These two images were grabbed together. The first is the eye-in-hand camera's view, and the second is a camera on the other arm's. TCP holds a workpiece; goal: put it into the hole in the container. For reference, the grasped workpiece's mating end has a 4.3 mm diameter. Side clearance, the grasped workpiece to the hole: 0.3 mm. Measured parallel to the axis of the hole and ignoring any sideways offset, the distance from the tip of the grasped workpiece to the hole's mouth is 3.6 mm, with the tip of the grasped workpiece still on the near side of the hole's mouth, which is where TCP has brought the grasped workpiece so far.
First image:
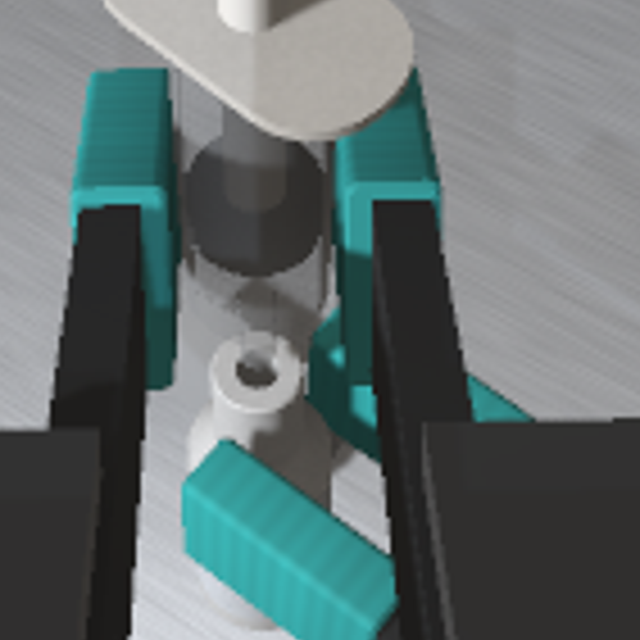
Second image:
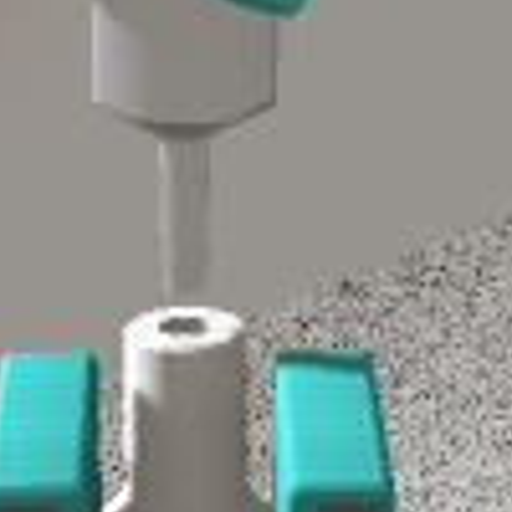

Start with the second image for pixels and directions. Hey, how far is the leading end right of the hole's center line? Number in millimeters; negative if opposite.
-0.2
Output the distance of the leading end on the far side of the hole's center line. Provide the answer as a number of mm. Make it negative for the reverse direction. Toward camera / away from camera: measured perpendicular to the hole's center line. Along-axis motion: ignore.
-0.2
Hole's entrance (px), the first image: [257, 369]
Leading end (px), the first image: [257, 356]
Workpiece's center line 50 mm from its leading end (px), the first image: [254, 96]
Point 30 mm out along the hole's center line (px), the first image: [254, 229]
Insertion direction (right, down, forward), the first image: [0.04, 0.55, 0.83]
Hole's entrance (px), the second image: [186, 326]
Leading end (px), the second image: [184, 287]
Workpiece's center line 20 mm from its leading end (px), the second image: [184, 54]
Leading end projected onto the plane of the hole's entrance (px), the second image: [185, 327]
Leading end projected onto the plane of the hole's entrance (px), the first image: [258, 371]
